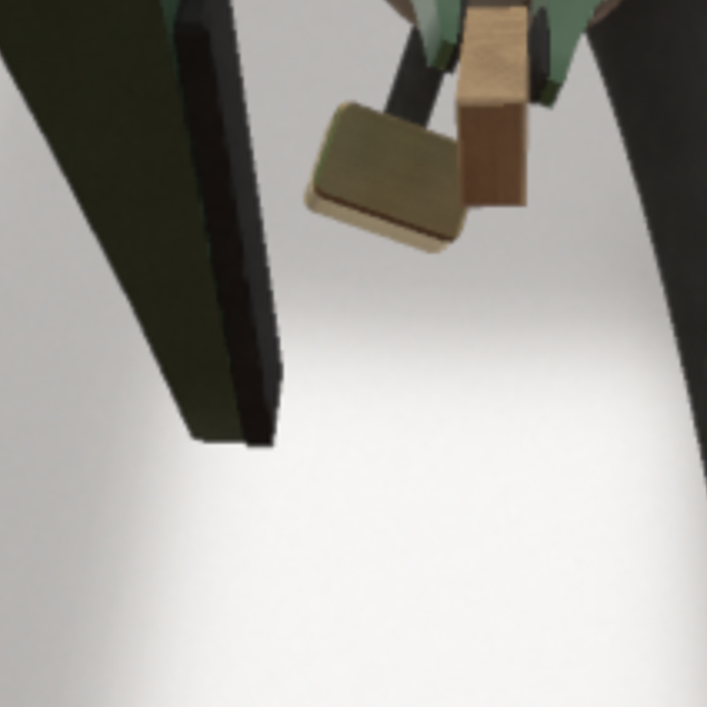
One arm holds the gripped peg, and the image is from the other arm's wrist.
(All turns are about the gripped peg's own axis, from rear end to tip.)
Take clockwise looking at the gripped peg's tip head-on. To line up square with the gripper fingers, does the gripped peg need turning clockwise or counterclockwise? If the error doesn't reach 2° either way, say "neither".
clockwise
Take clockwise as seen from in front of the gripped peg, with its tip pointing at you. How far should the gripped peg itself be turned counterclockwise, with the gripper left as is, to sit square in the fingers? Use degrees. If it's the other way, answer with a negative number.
-23
